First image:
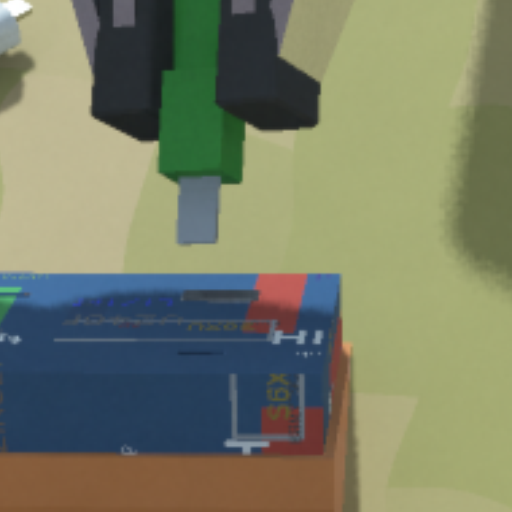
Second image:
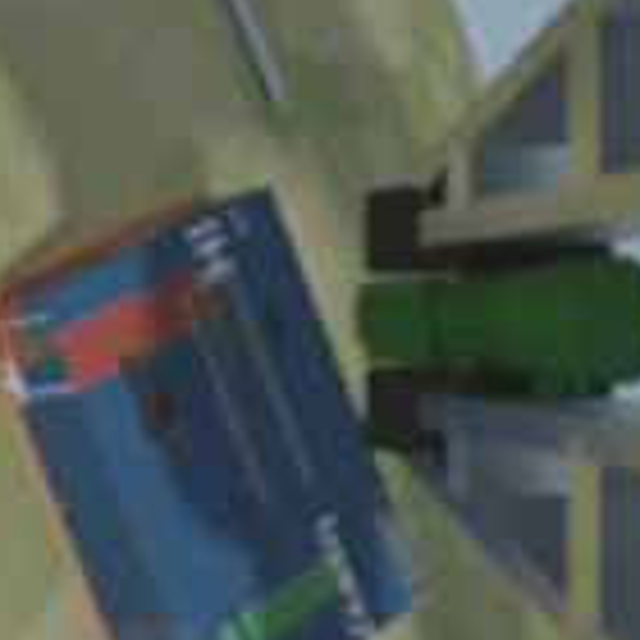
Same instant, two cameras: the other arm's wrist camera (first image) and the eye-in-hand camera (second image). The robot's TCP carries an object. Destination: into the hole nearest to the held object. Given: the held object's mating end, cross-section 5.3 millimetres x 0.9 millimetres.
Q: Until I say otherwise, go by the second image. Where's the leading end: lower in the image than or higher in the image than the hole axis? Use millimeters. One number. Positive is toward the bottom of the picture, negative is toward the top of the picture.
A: 1.4

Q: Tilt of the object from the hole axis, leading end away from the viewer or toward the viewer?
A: Away

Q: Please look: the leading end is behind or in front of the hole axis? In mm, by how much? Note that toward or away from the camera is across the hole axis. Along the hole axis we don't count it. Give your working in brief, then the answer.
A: The second image: leading end at (356, 320), hole at (277, 322)
The first image: leading end at (196, 243), hole at (201, 352)
Let g be the gap along the axis, d the offset away from the second image's camera, and s the offset downward in the second image
s ≈ 1.4 mm
In the second image it looks 8.1 mm out along the axis: 0.78 g + 0.63 d = 8.1
In the first image it looks 13.6 mm out along the axis: 0.95 g - 0.3 d + 0.11 s = 13.6
Solving: g = 13.1 mm, d = -3.4 mm
So: In front, 3.4 mm

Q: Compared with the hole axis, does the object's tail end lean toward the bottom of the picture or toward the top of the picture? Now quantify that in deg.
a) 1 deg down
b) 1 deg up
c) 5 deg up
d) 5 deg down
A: d
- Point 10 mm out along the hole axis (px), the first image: (198, 276)
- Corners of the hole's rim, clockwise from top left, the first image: (179, 350), (224, 351), (223, 354), (178, 354)
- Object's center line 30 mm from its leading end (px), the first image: (209, 12)
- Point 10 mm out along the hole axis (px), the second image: (349, 309)
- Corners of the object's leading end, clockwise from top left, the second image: (350, 297), (358, 296), (362, 342), (354, 343)
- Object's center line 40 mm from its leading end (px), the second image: (586, 320)
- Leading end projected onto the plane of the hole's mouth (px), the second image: (261, 336)
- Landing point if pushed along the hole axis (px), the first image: (200, 343)

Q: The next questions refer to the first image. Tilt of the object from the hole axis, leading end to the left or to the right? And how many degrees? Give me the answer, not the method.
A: Left, 5 deg

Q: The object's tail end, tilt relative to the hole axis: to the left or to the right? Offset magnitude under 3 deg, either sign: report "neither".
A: Right

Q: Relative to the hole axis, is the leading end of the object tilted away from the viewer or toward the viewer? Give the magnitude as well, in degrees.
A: Toward, 28 deg

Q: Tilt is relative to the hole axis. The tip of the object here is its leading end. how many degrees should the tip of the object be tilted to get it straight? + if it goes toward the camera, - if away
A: -28°
